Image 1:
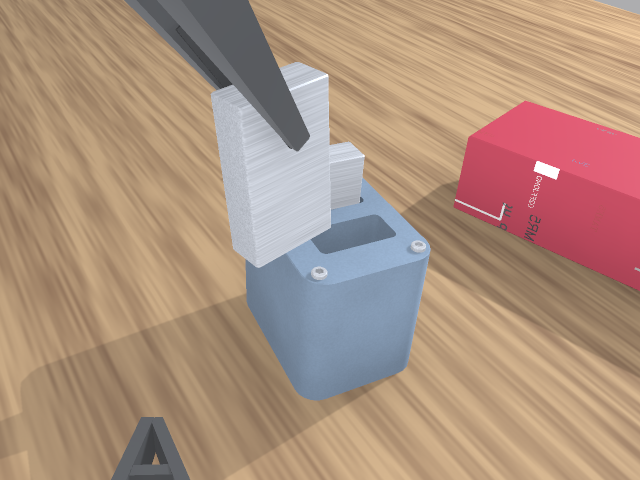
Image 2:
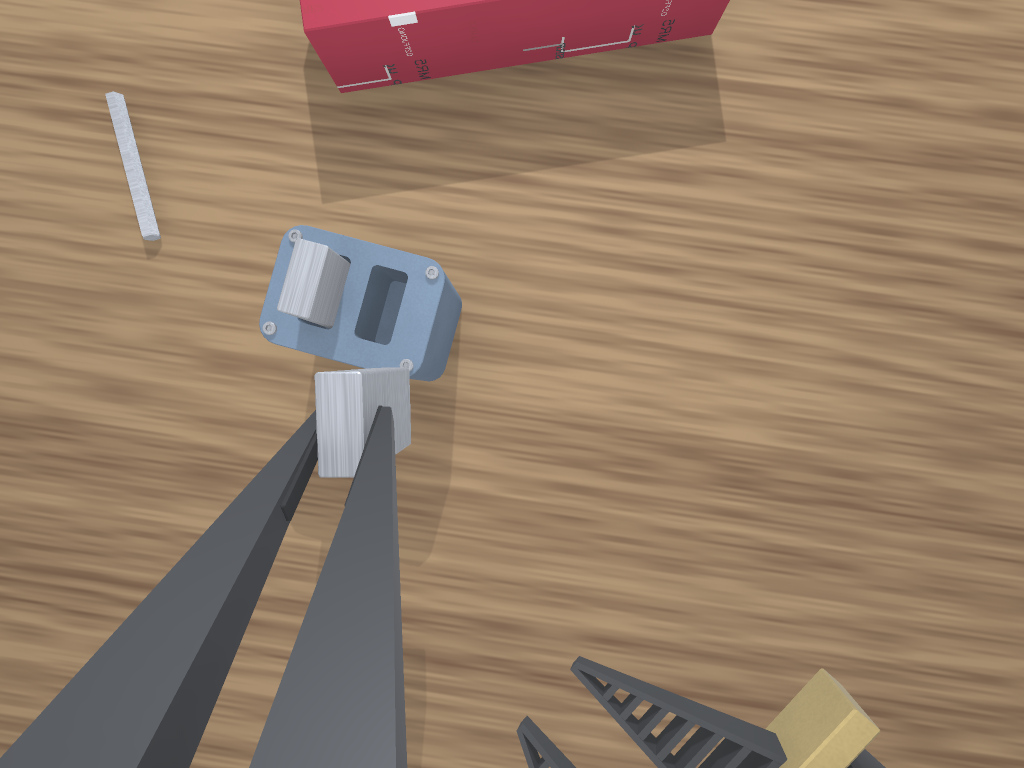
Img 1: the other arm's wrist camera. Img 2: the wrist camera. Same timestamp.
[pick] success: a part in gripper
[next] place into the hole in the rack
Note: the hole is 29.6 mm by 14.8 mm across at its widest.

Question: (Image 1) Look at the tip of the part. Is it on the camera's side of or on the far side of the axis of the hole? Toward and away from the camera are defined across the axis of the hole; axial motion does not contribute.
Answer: Camera's side
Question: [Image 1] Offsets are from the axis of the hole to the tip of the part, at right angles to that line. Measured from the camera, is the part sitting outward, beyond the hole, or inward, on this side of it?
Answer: Inward
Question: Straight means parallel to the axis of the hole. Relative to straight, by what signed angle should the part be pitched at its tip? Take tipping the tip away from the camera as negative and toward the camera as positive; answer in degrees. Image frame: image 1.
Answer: +1.7°
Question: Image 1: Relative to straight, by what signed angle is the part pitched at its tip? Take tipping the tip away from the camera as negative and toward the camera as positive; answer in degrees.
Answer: -1.7°
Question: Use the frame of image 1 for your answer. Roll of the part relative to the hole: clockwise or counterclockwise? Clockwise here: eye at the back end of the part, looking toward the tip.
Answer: Counterclockwise
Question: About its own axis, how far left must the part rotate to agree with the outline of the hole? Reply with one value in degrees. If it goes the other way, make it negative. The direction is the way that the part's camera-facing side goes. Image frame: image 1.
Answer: 15.9
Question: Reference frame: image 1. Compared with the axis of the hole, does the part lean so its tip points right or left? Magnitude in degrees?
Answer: Right, 4.4°
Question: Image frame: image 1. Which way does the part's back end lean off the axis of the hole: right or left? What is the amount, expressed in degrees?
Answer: Left, 4.4°
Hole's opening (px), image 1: (351, 233)
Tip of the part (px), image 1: (283, 238)
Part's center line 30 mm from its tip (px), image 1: (275, 144)
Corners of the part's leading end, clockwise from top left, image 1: (231, 249), (305, 210), (332, 227), (258, 269)
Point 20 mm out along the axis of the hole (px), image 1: (356, 184)
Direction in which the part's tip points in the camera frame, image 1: [0.03, 0.79, 0.61]
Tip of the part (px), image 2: (393, 406)
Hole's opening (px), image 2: (381, 304)
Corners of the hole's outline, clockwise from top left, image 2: (373, 263), (409, 273), (389, 346), (352, 336)
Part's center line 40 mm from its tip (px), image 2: (348, 421)
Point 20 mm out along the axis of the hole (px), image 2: (364, 294)
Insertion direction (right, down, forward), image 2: [0.02, 0.02, 1.00]
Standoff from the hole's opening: 21.4 mm
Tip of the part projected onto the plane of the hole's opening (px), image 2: (407, 404)
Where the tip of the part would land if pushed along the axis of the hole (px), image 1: (282, 295)
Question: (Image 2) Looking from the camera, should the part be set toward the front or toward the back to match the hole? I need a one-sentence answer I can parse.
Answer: It should be set toward the back.
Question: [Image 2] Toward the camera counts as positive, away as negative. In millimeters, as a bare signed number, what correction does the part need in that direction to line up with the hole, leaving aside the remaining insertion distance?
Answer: -21.4
